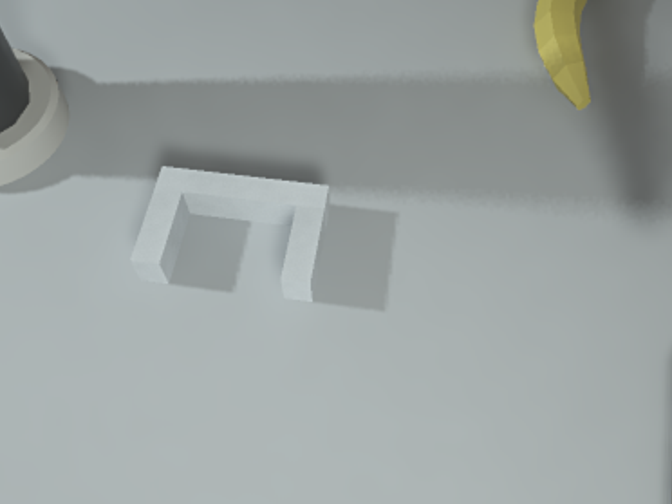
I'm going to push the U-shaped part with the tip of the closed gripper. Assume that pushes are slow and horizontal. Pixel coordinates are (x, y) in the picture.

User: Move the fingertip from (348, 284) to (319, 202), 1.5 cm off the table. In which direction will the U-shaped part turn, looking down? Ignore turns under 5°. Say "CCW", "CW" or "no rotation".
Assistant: CCW
